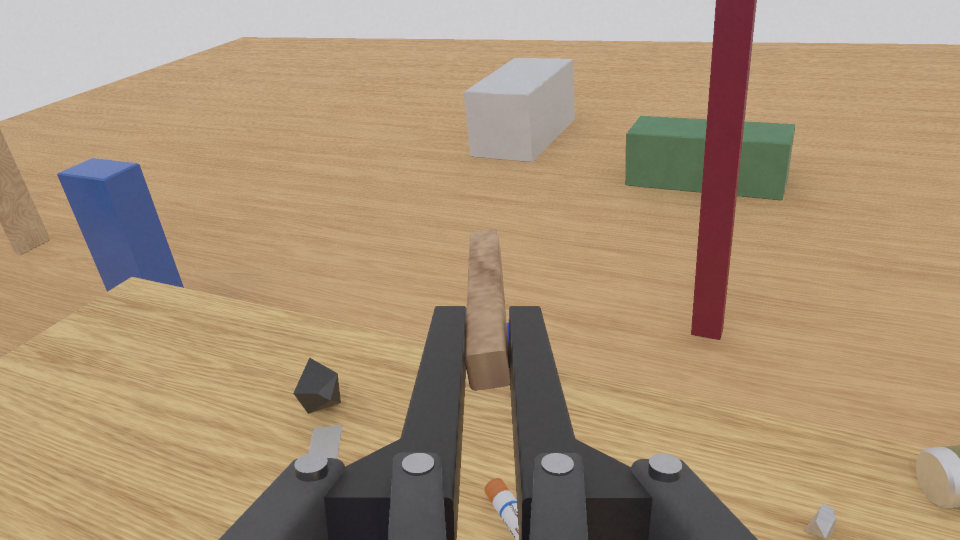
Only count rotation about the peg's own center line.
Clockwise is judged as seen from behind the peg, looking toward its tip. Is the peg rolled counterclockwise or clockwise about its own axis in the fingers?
Counterclockwise

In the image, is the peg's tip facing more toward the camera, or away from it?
Away

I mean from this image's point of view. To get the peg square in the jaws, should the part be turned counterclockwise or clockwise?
Clockwise
